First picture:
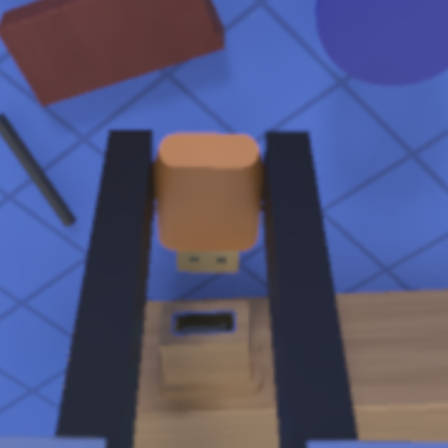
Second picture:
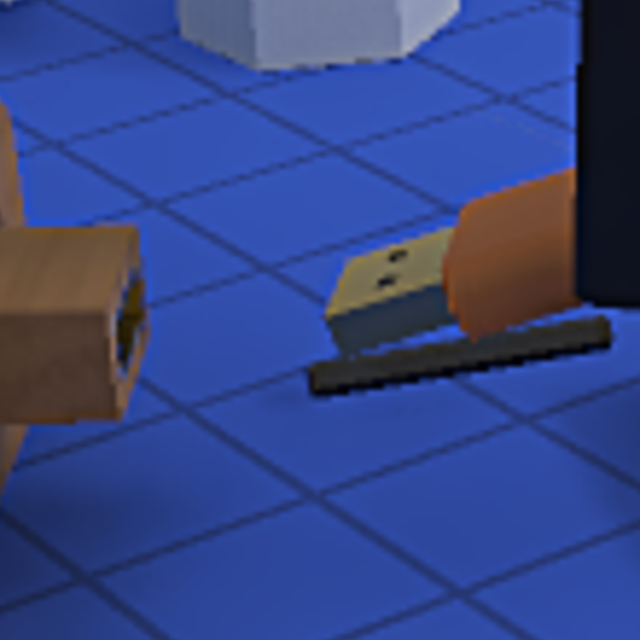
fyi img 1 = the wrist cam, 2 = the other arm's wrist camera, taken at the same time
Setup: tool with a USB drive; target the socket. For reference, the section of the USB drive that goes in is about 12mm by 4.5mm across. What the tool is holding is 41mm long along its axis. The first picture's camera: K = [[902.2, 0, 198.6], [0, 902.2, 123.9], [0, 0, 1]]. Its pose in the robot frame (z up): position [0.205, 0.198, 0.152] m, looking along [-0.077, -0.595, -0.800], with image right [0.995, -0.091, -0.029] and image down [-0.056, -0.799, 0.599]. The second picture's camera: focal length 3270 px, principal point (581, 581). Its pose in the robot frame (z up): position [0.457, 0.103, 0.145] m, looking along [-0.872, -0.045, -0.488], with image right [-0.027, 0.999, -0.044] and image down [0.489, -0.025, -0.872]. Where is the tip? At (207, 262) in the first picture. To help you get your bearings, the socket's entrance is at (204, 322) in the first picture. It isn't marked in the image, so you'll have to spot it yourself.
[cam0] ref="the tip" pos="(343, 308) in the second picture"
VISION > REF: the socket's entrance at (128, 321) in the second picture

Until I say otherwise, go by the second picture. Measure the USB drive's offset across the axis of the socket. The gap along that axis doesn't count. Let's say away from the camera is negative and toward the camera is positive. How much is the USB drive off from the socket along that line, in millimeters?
+3.1 mm
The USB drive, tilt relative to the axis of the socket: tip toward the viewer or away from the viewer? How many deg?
13 degrees away
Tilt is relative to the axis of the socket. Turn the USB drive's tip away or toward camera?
toward
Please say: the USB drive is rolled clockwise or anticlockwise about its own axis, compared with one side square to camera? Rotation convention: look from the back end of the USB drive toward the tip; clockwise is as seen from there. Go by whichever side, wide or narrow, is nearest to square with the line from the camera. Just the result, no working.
anticlockwise
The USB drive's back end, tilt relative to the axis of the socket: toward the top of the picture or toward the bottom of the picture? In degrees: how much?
15 degrees up
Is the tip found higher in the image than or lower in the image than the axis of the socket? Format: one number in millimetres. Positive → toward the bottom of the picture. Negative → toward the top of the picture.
-0.6
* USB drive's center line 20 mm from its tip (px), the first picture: (208, 213)
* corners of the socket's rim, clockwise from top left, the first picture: (175, 314), (233, 312), (233, 330), (174, 333)
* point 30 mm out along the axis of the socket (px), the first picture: (190, 219)
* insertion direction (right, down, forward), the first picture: [0.09, 0.80, 0.59]
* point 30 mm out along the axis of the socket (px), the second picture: (458, 311)
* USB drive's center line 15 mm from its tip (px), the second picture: (497, 260)
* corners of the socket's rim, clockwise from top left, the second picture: (135, 267), (141, 317), (121, 376), (115, 325)
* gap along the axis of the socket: 20.0 mm
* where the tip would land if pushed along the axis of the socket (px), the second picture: (122, 315)
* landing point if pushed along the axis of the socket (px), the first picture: (215, 328)
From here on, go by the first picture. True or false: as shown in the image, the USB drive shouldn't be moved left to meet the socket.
False
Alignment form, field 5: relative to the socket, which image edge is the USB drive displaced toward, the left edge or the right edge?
Right edge
